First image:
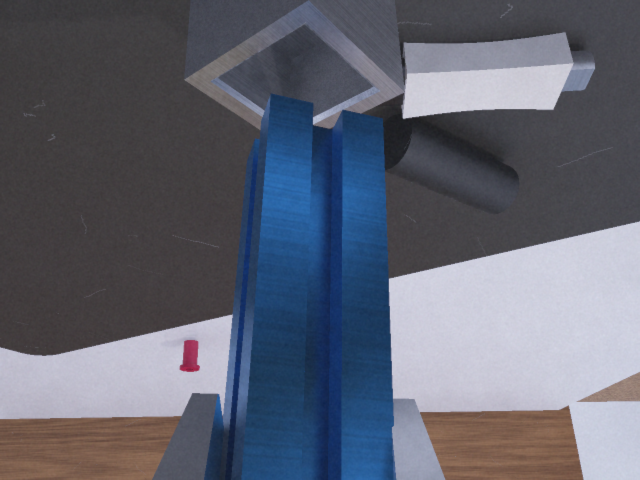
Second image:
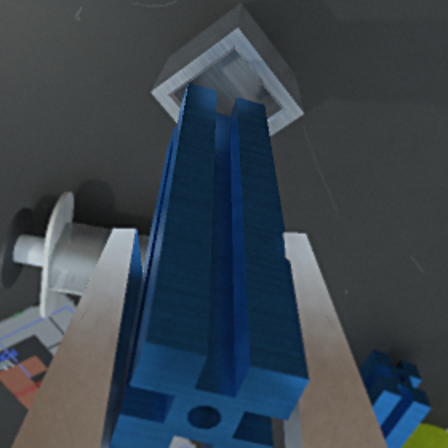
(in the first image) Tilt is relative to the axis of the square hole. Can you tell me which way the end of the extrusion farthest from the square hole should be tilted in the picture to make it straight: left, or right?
Right
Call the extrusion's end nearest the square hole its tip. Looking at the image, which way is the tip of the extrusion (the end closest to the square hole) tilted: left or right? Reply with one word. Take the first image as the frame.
right
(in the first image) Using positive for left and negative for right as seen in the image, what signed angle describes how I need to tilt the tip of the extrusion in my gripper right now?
2.9°
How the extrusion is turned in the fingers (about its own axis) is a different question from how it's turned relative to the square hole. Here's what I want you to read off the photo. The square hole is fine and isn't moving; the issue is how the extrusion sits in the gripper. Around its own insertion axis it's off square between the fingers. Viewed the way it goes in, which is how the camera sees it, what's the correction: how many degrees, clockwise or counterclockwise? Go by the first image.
15.8 degrees counterclockwise
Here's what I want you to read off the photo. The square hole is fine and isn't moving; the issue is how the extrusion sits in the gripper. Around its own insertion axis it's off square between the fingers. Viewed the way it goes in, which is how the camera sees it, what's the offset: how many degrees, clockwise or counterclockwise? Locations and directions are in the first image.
15.8 degrees clockwise
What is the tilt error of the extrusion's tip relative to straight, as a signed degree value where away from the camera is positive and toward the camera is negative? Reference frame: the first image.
+3.1°
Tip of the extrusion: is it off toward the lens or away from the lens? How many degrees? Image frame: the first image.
Away from the lens, 3.1°
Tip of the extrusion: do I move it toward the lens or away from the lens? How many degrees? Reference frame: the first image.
Toward the lens, 3.1°
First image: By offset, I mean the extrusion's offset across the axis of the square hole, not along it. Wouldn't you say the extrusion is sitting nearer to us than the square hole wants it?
Yes
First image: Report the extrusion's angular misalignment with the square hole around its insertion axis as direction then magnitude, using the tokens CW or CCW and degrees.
CCW 34.8
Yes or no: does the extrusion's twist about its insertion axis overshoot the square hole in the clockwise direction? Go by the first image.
No
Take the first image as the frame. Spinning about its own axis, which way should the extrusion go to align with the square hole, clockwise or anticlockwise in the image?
It should go clockwise.
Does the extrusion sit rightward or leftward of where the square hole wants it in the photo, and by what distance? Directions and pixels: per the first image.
Rightward, 3 mm
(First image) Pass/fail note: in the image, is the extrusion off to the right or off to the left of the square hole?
Off to the right
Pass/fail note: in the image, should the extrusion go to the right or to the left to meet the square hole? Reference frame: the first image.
To the left
